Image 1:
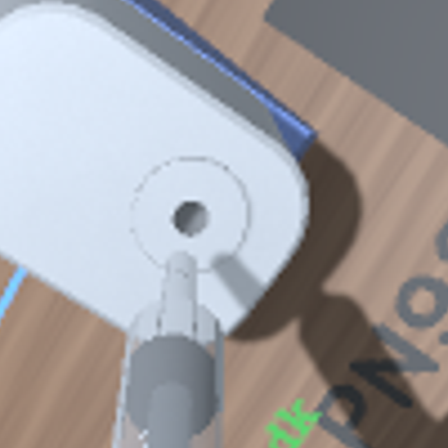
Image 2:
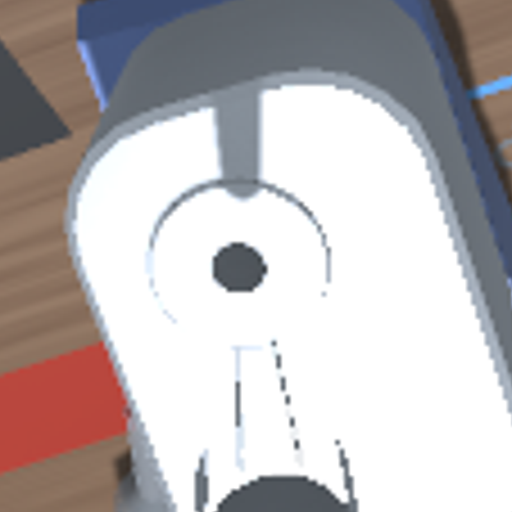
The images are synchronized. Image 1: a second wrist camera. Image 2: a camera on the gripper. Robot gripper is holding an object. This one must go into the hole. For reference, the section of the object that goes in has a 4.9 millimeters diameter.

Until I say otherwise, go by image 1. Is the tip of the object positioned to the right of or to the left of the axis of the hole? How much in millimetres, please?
Left, 3 mm
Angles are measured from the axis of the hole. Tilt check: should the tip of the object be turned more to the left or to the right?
left
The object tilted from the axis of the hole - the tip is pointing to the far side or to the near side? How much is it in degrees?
Near side, 3°
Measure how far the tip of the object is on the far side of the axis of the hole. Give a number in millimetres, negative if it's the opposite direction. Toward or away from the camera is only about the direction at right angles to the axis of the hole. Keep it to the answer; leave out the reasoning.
0
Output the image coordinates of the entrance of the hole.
(191, 218)
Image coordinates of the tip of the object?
(181, 263)
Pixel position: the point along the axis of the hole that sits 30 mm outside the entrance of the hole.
(211, 295)
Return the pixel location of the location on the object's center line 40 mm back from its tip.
(169, 418)
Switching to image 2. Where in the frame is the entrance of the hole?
(238, 268)
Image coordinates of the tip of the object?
(255, 350)
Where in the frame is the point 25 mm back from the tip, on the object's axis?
(275, 501)
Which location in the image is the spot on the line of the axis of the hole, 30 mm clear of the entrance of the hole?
(206, 423)
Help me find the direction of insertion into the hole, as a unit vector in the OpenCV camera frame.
[0.03, -0.27, 0.96]
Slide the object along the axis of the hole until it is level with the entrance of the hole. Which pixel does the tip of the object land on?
(268, 276)
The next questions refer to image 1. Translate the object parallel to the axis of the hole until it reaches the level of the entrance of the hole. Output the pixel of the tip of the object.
(172, 226)
